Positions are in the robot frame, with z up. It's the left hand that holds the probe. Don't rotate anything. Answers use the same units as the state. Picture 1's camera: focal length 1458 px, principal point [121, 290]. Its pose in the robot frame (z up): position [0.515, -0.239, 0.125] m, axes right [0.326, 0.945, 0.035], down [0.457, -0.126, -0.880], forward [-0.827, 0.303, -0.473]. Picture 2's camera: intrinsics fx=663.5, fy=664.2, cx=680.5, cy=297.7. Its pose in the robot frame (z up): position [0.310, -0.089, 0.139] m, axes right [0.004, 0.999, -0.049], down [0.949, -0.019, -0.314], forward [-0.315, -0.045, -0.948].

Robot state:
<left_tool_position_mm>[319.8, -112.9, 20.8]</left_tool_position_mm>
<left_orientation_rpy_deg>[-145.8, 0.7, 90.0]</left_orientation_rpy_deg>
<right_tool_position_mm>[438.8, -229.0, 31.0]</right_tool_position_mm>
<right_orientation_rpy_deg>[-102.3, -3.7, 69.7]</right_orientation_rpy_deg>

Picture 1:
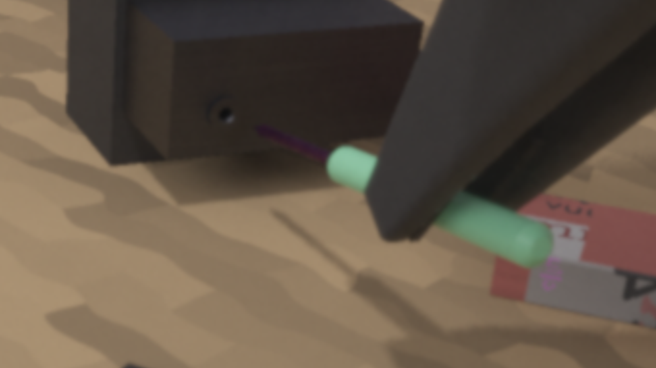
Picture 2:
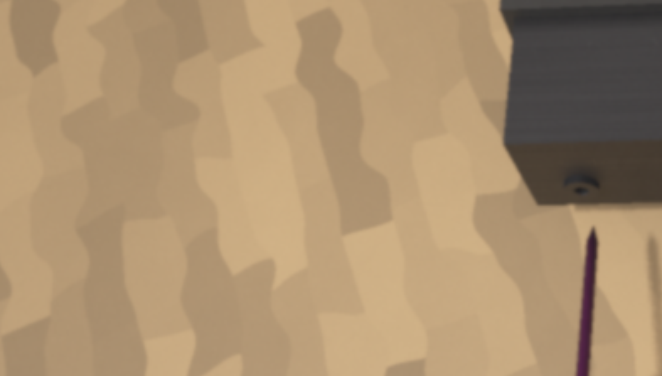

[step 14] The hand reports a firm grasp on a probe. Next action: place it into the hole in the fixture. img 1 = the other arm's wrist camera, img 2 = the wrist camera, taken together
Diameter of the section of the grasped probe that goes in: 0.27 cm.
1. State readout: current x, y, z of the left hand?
[319.8, -112.9, 20.8]
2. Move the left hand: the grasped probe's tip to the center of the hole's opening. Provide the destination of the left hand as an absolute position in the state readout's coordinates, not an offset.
[311.3, -116.0, 20.7]
